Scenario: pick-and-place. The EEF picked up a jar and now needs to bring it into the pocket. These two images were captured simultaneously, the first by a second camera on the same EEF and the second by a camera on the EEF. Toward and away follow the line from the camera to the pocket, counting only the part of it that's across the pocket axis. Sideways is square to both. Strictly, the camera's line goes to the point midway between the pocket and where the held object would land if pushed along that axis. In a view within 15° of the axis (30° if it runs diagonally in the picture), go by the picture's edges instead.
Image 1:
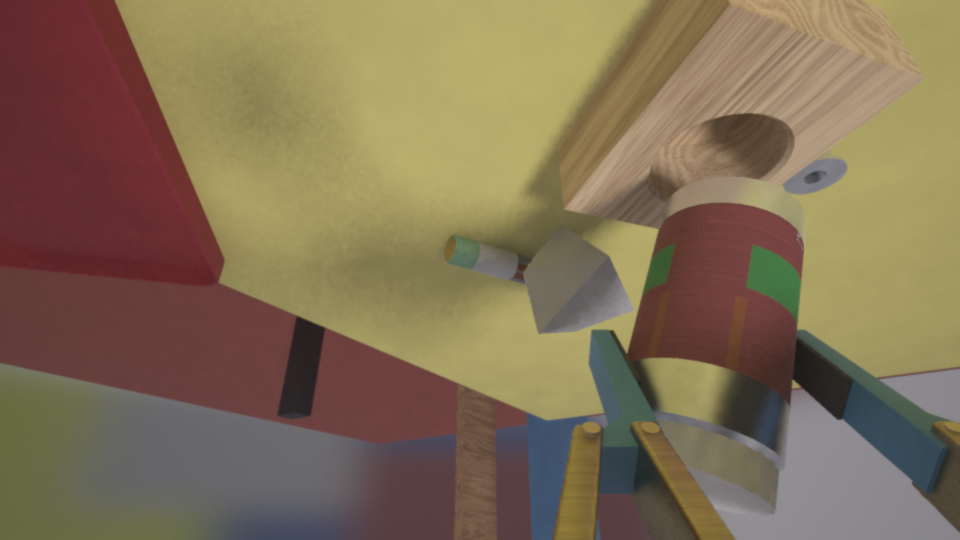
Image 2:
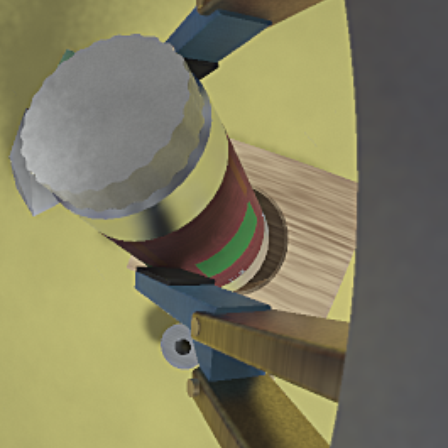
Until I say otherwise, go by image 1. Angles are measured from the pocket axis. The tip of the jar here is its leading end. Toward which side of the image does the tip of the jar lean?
Right
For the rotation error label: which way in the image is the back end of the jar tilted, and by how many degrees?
Left, 18°
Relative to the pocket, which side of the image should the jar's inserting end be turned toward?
Left
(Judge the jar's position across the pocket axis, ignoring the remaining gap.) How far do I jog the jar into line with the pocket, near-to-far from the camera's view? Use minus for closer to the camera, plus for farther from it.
-2.1 mm
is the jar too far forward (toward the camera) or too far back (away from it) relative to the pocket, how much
too far back, 2.1 mm
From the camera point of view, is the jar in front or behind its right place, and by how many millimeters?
Behind, 2.1 mm
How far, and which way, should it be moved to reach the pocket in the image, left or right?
0.6 mm right
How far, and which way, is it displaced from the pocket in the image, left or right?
0.6 mm left
